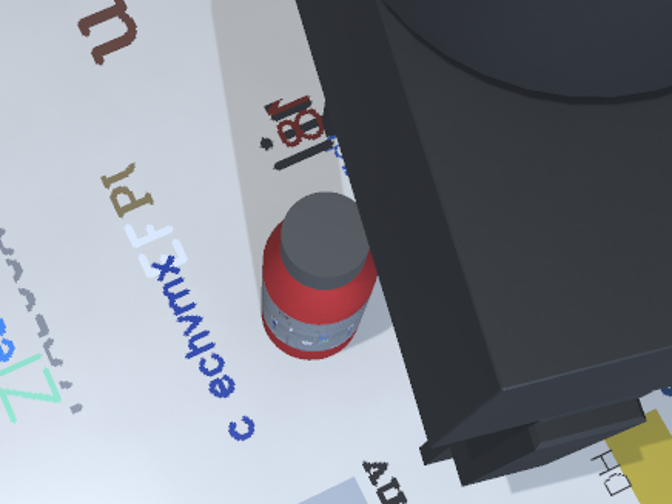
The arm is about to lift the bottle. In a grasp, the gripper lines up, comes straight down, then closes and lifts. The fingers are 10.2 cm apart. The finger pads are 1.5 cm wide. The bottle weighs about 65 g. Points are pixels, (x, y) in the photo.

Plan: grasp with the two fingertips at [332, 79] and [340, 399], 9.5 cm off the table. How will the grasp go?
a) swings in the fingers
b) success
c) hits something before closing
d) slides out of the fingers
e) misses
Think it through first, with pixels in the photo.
Way in: clear.
Between the pads: nothing. They close 0.6 cm short of it.
Answer: e
